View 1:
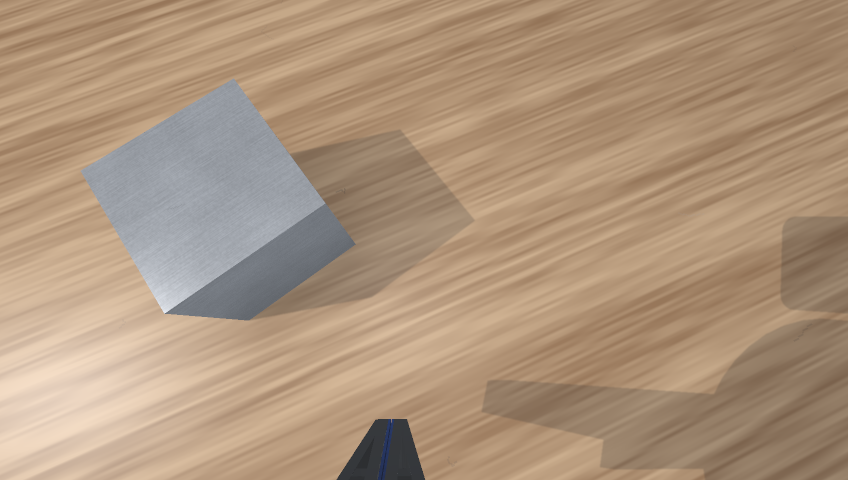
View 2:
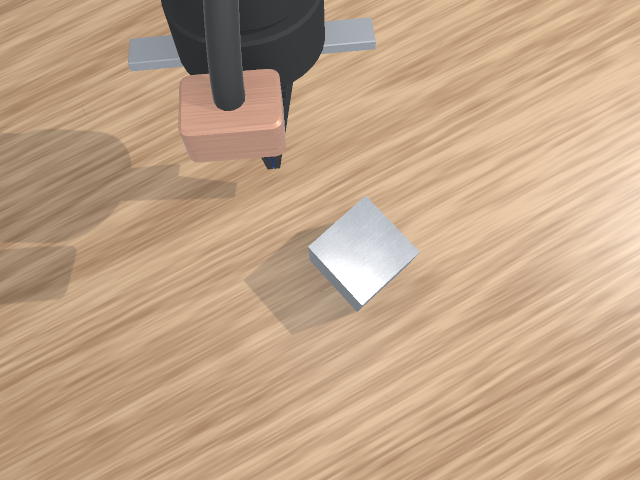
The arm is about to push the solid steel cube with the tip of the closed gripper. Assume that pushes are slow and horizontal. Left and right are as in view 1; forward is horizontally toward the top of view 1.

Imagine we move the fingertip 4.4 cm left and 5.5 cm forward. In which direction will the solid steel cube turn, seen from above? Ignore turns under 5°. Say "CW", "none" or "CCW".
none

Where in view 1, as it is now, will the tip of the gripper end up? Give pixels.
(250, 244)

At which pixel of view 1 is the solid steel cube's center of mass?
(242, 214)
